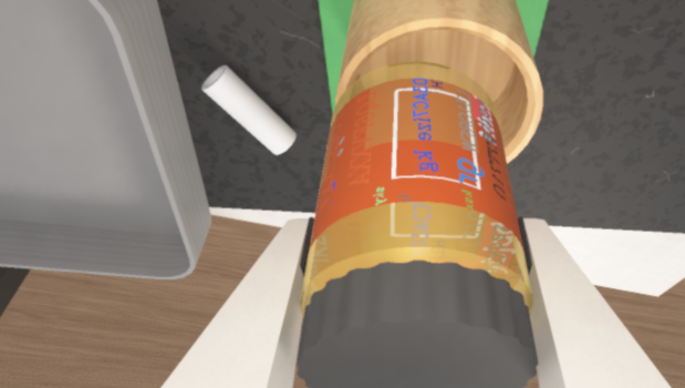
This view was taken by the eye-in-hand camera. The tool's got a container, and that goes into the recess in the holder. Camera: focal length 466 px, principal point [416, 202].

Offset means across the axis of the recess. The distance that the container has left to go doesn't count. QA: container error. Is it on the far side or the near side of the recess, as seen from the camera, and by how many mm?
Far side, 3 mm
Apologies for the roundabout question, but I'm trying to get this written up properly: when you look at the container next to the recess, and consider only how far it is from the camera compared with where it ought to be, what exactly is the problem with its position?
It's too far from the camera
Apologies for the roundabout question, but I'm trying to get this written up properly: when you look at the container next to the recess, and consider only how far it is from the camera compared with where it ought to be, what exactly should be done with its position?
Move it closer to the camera
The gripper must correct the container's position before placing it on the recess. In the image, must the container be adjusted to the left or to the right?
To the right
